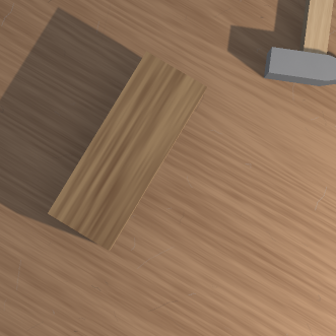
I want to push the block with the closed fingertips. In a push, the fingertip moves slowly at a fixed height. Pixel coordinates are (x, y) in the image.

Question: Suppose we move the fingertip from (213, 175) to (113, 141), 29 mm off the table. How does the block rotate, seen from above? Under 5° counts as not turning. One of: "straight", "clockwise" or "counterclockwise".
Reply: counterclockwise
